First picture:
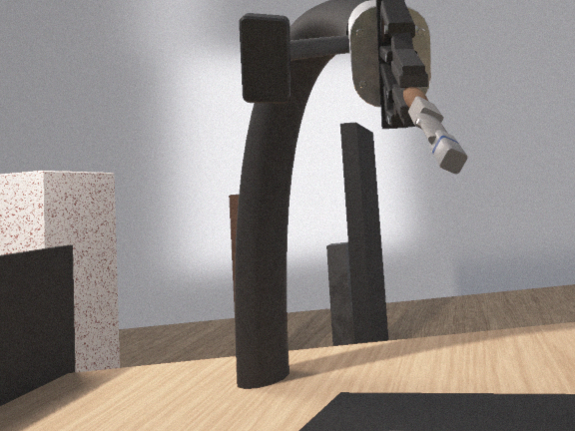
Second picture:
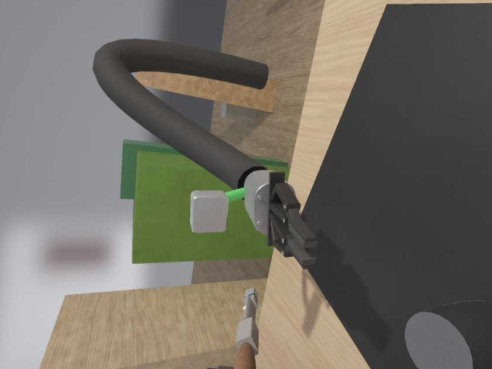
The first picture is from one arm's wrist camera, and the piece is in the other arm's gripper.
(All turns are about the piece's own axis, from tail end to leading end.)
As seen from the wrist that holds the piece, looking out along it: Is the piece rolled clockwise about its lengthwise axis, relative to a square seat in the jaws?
No

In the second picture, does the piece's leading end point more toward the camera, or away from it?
Away

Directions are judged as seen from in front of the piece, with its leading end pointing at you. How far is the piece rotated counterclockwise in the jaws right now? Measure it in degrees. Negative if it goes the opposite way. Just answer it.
-29
